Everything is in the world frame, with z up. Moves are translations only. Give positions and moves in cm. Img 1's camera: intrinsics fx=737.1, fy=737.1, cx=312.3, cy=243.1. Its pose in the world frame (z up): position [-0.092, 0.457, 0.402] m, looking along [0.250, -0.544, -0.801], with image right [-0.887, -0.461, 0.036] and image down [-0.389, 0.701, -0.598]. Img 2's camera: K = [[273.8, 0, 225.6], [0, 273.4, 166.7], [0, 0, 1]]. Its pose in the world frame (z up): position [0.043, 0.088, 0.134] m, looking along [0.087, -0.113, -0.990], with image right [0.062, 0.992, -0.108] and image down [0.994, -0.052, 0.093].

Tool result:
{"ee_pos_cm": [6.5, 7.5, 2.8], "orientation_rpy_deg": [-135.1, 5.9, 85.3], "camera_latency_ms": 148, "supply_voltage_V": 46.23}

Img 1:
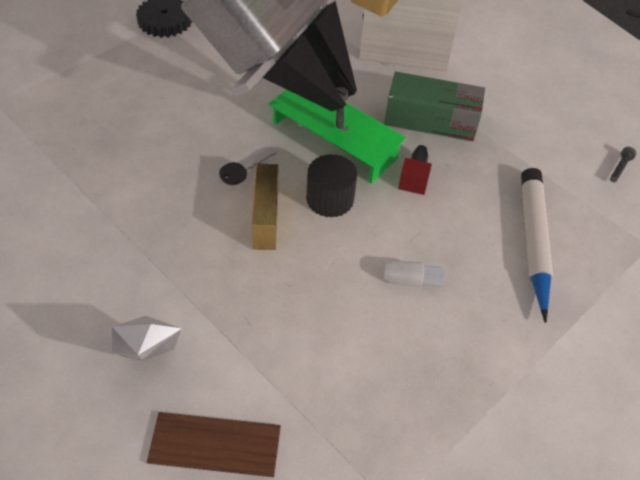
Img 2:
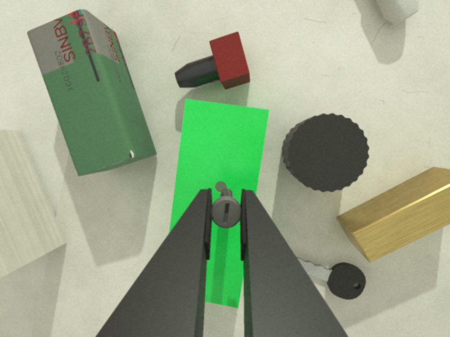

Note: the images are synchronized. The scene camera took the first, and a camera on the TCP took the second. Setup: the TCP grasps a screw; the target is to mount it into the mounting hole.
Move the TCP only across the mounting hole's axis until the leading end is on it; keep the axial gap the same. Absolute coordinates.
[6.2, 7.2, 2.8]
